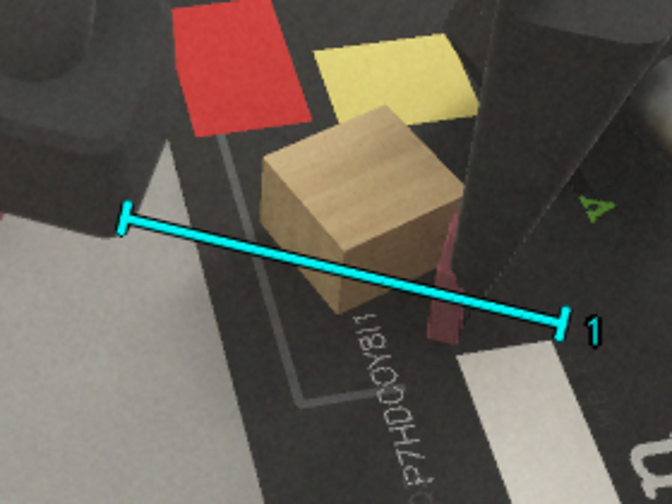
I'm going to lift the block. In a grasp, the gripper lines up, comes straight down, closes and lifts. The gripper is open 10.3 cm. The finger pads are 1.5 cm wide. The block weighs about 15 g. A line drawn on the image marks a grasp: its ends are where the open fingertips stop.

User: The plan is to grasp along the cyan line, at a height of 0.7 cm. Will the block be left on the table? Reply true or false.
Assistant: true
